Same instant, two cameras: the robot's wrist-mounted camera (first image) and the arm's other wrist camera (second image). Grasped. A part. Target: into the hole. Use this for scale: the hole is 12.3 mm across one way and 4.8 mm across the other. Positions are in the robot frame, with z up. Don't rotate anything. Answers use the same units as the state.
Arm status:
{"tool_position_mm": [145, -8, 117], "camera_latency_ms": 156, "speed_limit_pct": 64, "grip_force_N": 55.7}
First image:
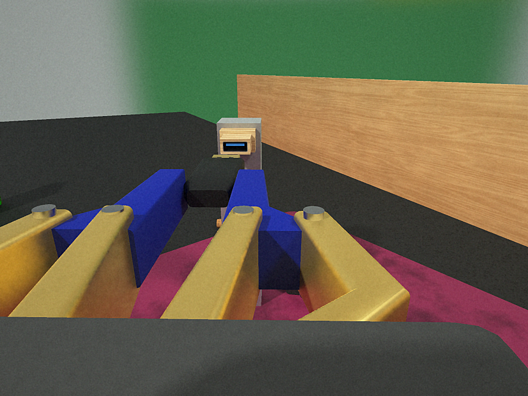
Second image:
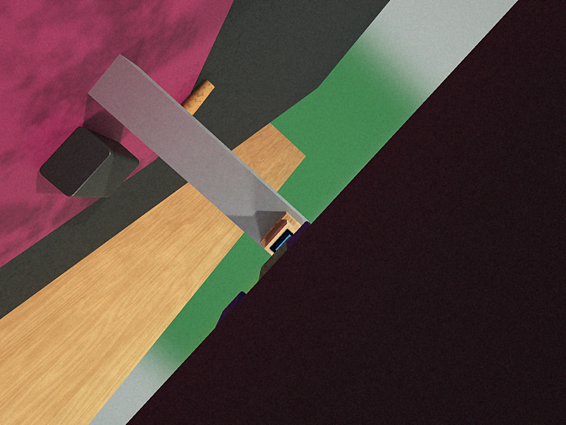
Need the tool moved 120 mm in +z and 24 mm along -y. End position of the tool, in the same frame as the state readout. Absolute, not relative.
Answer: [145, -32, 237]
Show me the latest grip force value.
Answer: 55.7 N
